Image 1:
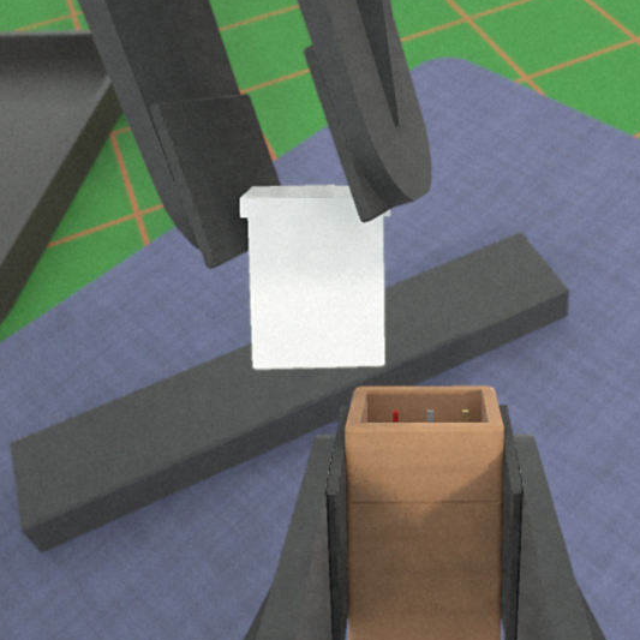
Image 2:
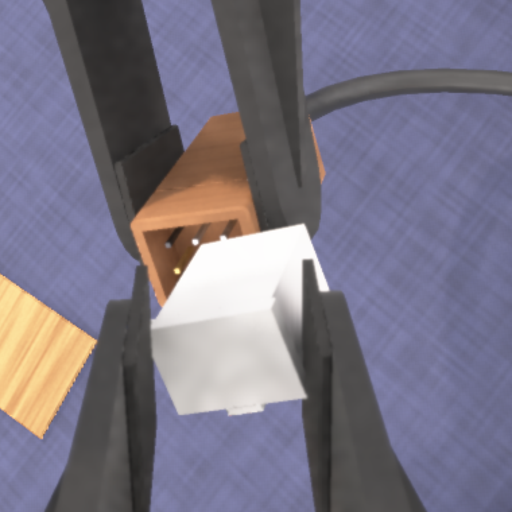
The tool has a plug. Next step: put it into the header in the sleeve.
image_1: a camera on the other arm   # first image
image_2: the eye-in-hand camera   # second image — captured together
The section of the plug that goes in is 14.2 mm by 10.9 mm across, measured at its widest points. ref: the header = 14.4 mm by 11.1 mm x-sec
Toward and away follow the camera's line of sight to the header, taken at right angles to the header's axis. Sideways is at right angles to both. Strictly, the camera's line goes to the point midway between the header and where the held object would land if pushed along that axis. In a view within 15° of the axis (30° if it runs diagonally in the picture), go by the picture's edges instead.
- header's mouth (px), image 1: (424, 405)
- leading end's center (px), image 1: (321, 353)
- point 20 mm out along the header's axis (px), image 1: (424, 238)
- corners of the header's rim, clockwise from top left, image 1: (366, 389), (482, 389), (488, 422), (360, 422)
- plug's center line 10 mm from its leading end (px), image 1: (319, 268)
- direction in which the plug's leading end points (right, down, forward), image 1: [0.00, 0.99, 0.16]
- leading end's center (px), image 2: (267, 270)
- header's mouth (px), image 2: (201, 260)
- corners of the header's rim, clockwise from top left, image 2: (141, 231), (238, 218), (260, 289), (166, 299)
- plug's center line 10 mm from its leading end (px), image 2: (245, 316)
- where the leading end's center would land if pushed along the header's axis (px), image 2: (280, 242)
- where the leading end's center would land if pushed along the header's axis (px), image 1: (322, 409)

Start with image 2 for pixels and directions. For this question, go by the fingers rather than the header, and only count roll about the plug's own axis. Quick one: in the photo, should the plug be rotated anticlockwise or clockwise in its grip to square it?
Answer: It should be rotated clockwise in its grip.

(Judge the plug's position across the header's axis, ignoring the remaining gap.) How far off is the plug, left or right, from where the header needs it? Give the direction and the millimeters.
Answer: 8.3 mm right

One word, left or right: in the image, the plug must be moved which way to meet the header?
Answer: left

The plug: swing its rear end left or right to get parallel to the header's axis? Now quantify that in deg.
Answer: 1 deg right

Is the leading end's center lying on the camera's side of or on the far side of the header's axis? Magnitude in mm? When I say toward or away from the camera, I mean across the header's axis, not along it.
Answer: 8.6 mm to the camera's side

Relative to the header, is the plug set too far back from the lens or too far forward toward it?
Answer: Too far forward toward the lens, 8.6 mm.

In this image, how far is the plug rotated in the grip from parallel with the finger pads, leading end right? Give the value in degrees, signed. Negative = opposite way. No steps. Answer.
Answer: 18

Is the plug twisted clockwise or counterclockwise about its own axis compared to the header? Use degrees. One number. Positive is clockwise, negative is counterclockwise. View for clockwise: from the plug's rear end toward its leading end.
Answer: -5

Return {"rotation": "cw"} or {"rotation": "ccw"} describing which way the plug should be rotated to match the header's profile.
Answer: {"rotation": "cw"}
